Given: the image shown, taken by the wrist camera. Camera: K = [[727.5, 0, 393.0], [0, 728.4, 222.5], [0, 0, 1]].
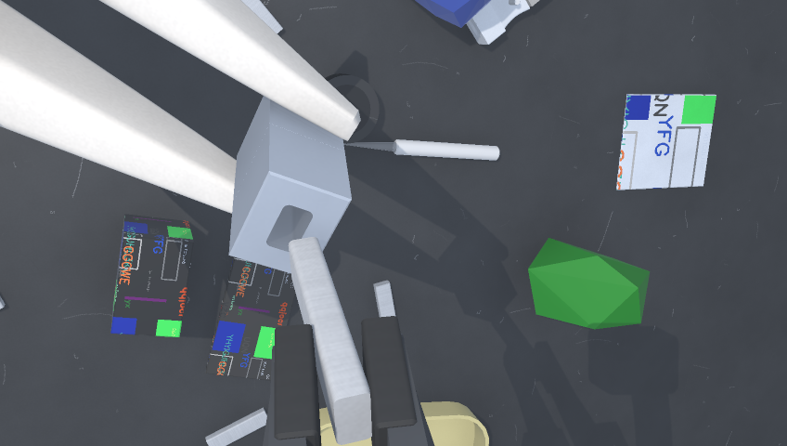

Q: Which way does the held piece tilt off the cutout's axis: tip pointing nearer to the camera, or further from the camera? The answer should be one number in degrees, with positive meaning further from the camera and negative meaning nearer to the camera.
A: 2.3
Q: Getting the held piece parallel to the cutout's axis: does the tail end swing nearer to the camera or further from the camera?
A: Further
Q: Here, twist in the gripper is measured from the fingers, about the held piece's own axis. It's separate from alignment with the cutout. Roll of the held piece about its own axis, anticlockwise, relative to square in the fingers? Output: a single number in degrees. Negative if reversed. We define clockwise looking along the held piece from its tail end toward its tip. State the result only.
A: -0.5
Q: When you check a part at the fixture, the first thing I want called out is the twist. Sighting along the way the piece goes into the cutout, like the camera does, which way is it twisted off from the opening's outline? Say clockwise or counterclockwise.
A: counterclockwise
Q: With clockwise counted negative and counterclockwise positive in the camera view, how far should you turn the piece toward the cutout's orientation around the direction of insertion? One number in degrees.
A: -27.0°
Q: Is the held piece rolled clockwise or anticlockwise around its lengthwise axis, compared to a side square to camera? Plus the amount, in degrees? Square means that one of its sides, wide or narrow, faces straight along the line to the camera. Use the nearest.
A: 9.4 degrees clockwise
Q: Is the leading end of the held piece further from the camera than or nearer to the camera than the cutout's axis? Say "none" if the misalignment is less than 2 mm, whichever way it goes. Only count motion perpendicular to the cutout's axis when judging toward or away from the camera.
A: Further
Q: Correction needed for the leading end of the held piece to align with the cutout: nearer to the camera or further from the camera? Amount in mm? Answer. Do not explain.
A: 4.6 mm nearer
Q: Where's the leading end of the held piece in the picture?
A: [305, 259]
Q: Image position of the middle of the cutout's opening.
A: [289, 229]
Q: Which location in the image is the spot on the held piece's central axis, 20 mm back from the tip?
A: [327, 333]
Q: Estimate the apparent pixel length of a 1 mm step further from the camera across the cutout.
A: 4.4
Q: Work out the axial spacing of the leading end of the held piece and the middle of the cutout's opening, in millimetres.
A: 3.4
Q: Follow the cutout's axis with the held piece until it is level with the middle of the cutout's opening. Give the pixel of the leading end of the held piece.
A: [304, 248]
